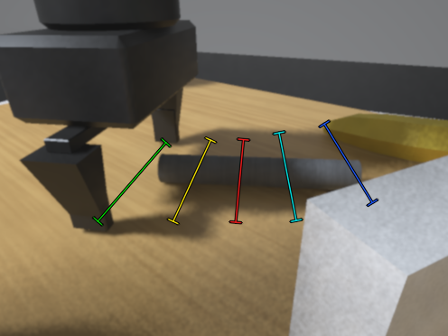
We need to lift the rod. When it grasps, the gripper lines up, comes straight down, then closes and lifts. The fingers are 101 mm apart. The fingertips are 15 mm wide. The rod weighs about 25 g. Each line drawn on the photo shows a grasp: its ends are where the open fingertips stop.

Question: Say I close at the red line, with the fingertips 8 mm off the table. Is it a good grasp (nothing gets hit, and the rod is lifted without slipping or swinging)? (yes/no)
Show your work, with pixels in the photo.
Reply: Open fingertips: (235, 222) and (243, 139)
Way in: clear.
The fingers overlap it by 10 mm from their tips.
Width at the pads: 17 mm
Once gripped, the pads press on it head-on.
Weight: about 25 g
Center of mass: (256, 171), 10 mm horizontally from the middle of where it's gripped
The pads can hold that.
Answer: yes
